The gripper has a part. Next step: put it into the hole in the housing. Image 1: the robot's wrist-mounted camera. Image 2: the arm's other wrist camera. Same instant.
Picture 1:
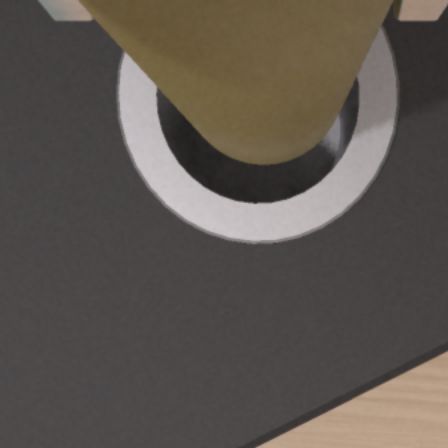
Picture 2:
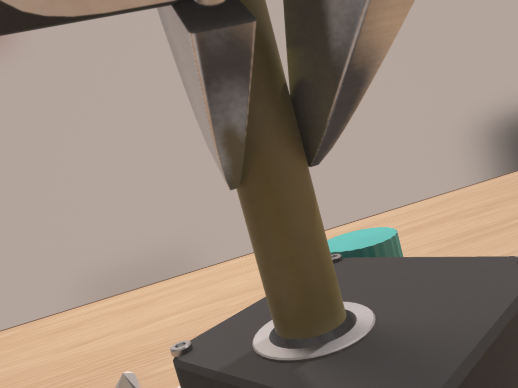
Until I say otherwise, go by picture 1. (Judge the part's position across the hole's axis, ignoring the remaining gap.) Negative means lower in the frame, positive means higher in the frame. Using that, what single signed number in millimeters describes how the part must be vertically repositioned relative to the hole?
-2 mm
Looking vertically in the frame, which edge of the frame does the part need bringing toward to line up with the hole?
The bottom edge
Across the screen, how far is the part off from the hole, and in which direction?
1 mm to the right
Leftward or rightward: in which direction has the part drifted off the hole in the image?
Rightward
